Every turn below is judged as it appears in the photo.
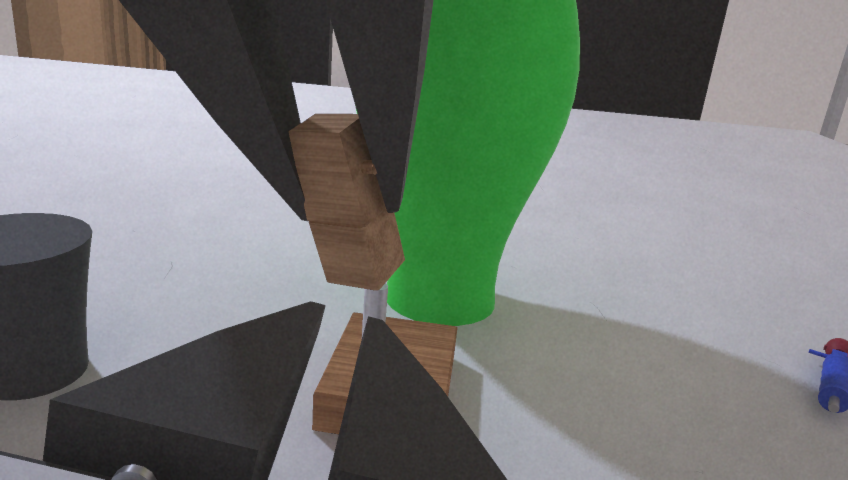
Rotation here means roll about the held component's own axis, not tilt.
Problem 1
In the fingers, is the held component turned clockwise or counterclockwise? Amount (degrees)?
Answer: clockwise, 20.5°
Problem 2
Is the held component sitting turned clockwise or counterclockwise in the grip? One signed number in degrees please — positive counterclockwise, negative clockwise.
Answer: -20.5
